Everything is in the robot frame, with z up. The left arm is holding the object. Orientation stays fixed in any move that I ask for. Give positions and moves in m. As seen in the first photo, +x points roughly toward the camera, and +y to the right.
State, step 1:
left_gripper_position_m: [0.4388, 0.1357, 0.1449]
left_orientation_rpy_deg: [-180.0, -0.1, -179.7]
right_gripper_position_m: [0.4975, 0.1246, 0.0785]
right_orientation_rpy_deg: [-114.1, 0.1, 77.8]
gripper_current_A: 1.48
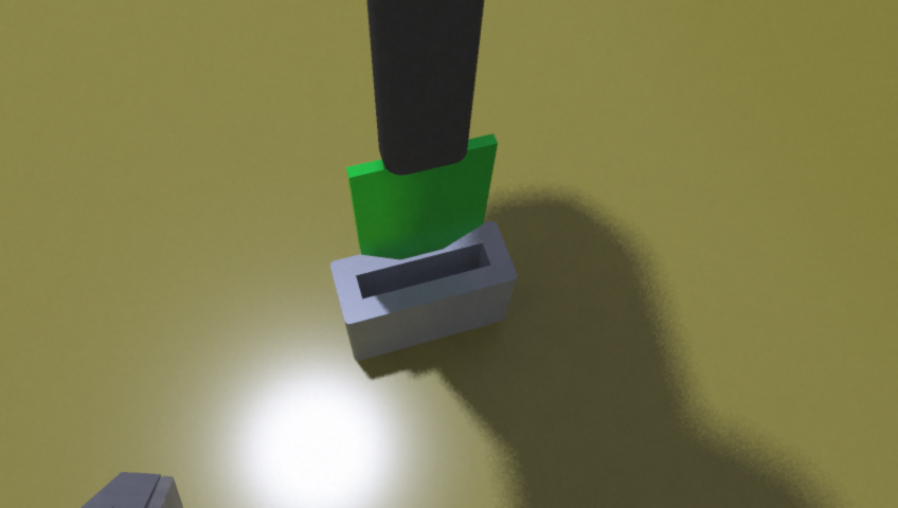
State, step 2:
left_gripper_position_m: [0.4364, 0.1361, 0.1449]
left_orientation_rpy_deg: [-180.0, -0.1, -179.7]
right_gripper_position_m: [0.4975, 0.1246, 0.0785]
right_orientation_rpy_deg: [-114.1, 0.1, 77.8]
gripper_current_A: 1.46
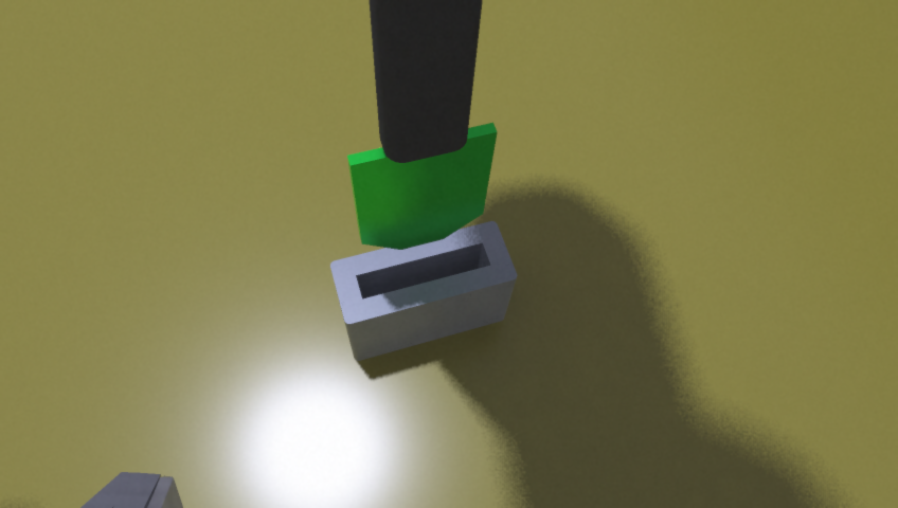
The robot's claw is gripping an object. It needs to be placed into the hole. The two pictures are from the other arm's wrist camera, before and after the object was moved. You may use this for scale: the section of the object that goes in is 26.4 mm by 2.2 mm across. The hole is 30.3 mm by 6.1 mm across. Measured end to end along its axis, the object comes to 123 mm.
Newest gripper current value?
1.46 A
